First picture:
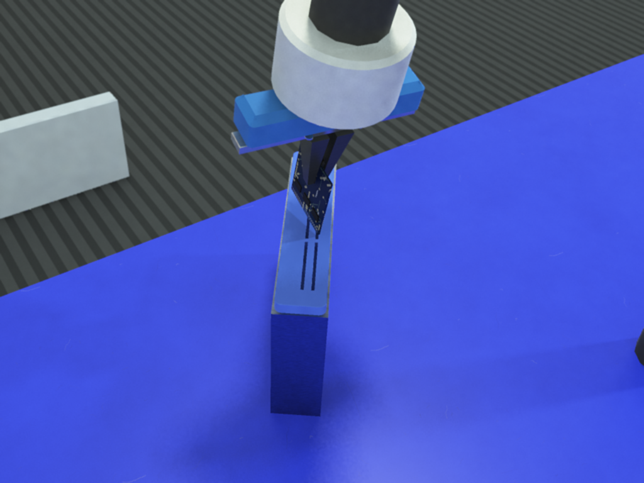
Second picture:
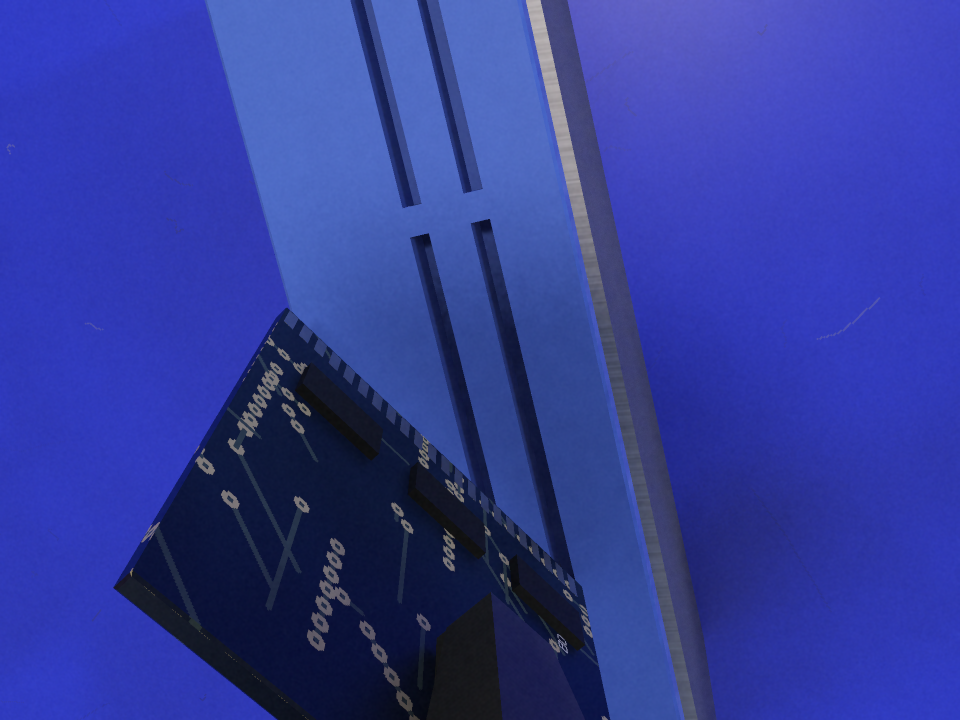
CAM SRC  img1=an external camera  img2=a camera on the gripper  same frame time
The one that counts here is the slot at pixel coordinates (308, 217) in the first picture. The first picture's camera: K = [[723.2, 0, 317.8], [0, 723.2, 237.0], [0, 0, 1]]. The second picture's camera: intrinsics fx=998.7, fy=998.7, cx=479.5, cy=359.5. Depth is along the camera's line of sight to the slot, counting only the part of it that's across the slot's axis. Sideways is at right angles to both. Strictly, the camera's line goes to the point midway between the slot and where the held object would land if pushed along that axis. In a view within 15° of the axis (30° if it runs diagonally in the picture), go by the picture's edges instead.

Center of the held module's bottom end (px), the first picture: (305, 211)
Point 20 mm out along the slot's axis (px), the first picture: (309, 194)
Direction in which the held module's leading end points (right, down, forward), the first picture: [-0.17, 0.63, 0.76]
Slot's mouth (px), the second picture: (469, 434)
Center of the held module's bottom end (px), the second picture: (436, 458)
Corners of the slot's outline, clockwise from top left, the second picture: (409, 237), (428, 233), (524, 618), (506, 621)
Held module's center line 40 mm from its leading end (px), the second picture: (424, 702)
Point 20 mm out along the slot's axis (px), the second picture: (436, 496)
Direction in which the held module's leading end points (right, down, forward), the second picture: [-0.02, -0.33, 0.94]
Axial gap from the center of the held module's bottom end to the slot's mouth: 5.7 mm
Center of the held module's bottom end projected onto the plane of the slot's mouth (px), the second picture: (446, 442)
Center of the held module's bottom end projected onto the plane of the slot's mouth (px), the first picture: (304, 217)
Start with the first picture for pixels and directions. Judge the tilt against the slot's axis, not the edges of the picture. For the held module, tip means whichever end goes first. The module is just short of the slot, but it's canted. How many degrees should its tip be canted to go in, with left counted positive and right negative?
-7°
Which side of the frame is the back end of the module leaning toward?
Right
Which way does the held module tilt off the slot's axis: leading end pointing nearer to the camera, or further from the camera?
Further
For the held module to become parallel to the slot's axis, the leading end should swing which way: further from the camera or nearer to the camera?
Nearer
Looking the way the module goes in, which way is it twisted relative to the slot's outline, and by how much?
Counterclockwise, 29°
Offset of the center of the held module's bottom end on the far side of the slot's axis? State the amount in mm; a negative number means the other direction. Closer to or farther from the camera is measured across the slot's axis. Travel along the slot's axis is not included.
-0.3
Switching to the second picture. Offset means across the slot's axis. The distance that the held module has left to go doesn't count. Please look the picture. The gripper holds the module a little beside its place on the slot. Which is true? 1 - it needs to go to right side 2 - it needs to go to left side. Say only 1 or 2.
1
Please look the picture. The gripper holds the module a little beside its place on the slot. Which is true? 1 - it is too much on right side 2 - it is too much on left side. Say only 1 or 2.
2
